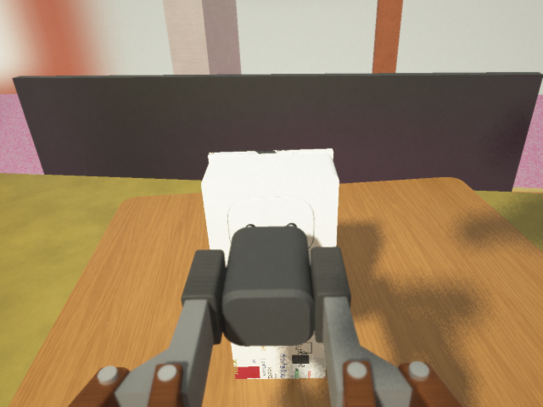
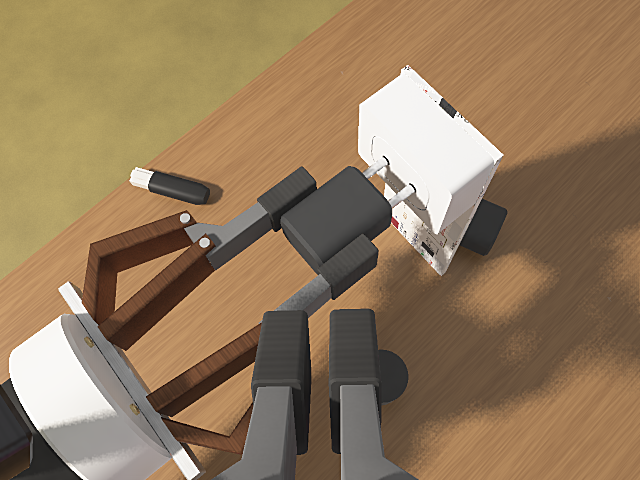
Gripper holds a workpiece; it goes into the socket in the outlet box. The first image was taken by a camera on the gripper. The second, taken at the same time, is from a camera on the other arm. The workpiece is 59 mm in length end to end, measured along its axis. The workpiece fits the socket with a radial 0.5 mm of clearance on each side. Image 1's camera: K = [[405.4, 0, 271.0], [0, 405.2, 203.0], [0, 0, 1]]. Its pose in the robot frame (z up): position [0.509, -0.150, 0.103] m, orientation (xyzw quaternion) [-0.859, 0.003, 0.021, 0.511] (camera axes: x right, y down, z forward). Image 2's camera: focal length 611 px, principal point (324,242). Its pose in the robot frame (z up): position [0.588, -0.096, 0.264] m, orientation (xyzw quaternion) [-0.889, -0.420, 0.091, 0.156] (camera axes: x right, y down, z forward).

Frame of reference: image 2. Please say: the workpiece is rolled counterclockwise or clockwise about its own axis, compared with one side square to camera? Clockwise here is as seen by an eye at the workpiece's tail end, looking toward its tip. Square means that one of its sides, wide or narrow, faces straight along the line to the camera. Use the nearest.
Counterclockwise
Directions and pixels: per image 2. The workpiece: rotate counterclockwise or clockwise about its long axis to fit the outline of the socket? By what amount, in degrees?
0 degrees
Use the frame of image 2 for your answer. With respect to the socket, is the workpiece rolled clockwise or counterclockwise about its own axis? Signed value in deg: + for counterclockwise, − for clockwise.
0
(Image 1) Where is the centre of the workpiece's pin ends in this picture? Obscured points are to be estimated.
(270,228)
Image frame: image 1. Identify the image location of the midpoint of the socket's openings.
(271,228)
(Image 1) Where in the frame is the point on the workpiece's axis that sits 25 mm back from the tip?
(269,261)
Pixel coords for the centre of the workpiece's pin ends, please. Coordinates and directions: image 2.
(398,173)
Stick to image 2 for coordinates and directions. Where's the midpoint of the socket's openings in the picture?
(399,173)
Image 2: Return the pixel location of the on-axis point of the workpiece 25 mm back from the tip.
(358,204)
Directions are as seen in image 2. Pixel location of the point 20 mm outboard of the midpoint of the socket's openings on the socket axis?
(367,198)
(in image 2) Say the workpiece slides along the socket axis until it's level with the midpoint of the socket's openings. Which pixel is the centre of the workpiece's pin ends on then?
(398,173)
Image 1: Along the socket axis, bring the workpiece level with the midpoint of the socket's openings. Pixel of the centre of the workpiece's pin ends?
(270,228)
